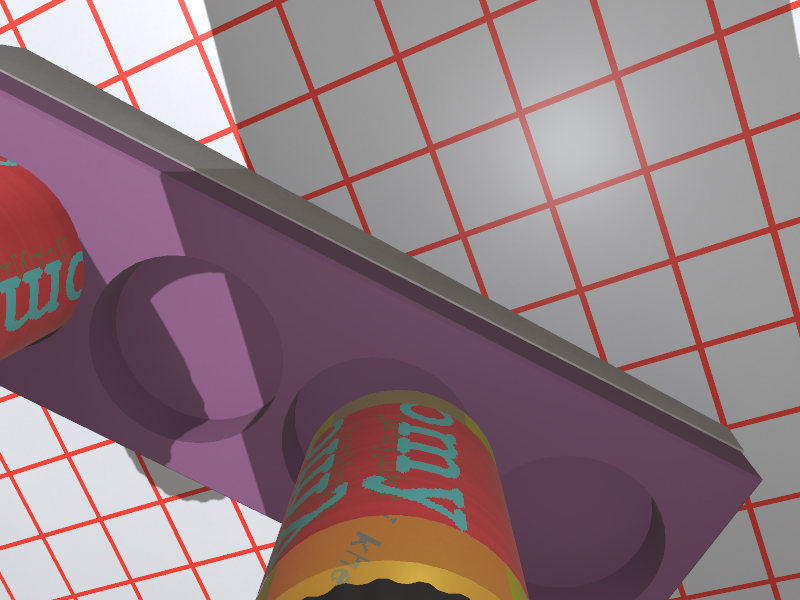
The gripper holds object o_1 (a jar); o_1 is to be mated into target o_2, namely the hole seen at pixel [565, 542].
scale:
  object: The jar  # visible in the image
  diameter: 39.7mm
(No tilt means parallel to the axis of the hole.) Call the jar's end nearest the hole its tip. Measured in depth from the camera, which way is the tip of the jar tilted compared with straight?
Away from the camera
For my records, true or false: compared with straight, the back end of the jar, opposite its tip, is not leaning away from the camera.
True
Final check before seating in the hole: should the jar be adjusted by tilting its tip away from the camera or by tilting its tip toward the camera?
It should be adjusted by tilting its tip 2° toward the camera.
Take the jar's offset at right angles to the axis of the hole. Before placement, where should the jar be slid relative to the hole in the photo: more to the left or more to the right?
It should be slid more to the right.
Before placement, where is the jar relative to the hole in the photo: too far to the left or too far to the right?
It's too far to the left.
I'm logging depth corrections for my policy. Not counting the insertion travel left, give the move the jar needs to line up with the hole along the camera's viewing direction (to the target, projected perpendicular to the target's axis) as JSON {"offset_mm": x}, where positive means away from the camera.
{"offset_mm": 17}
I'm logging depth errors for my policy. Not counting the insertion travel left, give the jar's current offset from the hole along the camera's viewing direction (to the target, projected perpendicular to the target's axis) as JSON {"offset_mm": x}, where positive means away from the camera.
{"offset_mm": -17}
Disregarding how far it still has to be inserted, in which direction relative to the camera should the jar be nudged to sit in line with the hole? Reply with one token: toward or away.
away
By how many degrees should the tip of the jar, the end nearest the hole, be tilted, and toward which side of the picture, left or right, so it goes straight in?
5° to the right
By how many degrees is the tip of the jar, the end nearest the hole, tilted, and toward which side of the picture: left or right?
5° to the left
